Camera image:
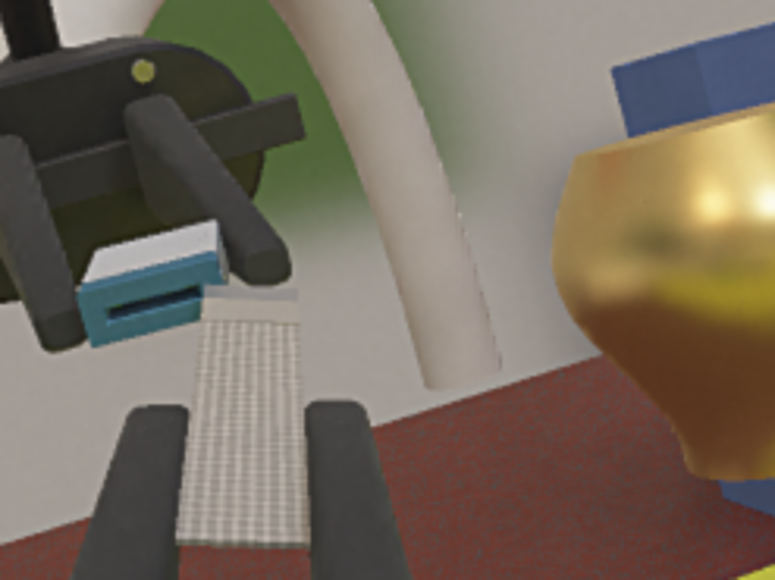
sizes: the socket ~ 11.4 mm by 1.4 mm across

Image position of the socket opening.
(153, 303)

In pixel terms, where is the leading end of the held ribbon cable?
(251, 290)

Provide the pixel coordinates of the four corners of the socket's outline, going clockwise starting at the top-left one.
(104, 310), (198, 286), (201, 297), (107, 321)

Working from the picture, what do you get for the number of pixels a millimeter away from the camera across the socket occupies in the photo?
8.2

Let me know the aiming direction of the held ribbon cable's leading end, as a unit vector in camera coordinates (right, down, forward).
[-0.06, -0.28, 0.96]

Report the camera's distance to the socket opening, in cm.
16.6 cm

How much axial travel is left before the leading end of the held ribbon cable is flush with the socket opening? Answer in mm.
1.6 mm

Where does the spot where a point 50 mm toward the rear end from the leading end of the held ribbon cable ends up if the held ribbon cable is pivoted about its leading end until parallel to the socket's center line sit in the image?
(259, 446)

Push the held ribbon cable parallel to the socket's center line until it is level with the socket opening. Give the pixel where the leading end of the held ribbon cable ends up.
(251, 286)

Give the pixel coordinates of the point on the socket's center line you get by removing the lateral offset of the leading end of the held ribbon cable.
(152, 307)

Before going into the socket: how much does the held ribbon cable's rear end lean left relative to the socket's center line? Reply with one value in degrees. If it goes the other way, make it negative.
1

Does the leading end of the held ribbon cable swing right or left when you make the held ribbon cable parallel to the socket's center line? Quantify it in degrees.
Left, 1°

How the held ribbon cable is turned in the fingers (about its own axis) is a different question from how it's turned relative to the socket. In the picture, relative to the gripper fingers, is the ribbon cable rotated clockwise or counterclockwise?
It's rotated clockwise.

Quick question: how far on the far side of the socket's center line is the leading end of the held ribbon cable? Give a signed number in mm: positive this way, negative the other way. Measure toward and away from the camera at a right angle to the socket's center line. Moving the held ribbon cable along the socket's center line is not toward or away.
-2.9

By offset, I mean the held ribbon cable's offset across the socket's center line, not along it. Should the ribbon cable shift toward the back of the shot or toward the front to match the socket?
Toward the back

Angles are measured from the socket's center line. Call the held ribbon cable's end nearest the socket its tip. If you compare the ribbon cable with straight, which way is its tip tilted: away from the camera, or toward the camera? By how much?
Toward the camera, 8 degrees

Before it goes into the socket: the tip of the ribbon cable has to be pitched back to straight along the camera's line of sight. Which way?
Away from the lens

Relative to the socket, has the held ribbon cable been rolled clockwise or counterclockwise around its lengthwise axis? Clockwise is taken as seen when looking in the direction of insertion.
Clockwise

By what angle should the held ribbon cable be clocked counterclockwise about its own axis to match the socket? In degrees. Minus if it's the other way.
17

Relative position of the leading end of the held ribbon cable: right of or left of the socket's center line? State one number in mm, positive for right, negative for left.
11.4

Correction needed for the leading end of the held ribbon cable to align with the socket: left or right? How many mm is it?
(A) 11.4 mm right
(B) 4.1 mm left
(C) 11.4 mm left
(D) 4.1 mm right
C

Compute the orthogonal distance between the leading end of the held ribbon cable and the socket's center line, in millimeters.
11.8 mm
